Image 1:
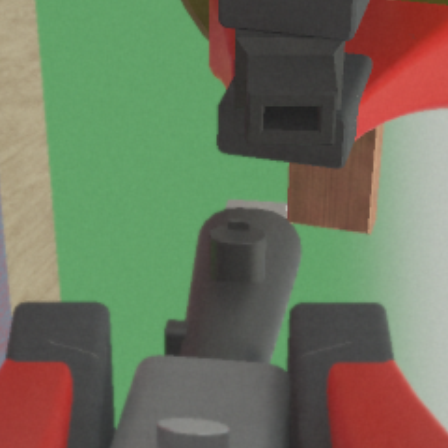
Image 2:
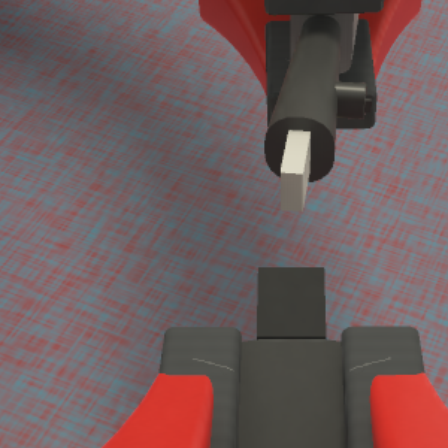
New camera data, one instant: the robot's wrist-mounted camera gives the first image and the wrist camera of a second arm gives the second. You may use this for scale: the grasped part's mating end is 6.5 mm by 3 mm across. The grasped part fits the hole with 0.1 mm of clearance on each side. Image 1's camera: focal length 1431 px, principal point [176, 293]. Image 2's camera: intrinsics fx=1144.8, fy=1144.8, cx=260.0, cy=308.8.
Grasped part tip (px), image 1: [257, 212]
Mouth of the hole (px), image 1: [291, 119]
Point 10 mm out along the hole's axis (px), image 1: [293, 160]
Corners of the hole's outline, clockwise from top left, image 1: [263, 107], [319, 108], [318, 131], [263, 131]
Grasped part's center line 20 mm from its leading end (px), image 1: [237, 298]
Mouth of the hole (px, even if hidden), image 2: [291, 296]
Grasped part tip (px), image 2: [291, 192]
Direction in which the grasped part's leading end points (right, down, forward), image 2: [-0.14, 0.69, -0.72]
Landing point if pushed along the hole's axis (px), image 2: [291, 320]
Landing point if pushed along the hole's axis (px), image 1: [255, 118]
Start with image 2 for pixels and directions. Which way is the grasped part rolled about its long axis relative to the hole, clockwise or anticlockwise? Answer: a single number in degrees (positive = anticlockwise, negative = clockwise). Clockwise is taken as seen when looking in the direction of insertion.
0
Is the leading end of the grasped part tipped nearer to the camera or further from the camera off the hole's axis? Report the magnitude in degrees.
Nearer, 6°
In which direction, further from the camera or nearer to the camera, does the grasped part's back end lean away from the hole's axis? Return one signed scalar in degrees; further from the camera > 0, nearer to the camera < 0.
6
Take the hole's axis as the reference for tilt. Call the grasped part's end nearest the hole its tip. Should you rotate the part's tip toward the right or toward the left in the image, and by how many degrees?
Toward the right, 7°
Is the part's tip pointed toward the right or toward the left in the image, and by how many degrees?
Toward the left, 7°
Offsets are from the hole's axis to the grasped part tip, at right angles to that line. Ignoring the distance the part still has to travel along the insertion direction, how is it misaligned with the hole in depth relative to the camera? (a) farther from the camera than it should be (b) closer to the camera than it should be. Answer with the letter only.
a
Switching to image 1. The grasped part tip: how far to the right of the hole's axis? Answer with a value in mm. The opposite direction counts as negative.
-4.3
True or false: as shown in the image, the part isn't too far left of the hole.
False
